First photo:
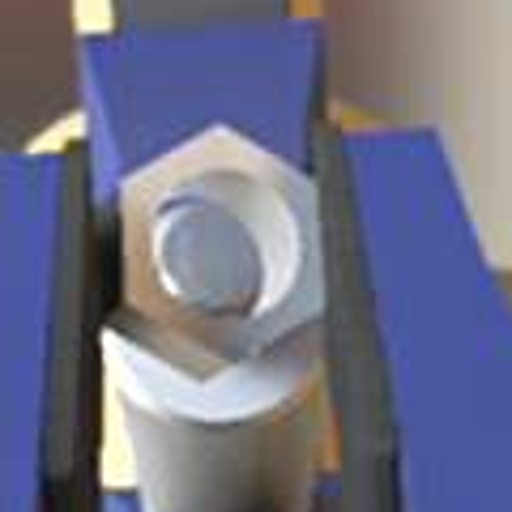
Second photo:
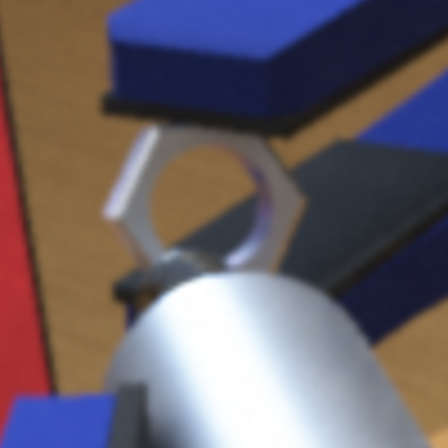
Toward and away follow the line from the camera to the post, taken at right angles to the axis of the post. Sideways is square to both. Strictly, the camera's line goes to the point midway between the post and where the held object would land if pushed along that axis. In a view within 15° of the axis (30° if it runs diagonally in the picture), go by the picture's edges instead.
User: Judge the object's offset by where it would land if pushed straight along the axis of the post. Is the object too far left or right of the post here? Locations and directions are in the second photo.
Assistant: right
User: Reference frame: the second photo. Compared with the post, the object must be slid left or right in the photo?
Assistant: Left
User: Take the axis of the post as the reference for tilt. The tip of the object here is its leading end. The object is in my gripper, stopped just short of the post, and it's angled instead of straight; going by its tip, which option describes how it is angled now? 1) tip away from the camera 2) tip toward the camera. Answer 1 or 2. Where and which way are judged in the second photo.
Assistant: 2
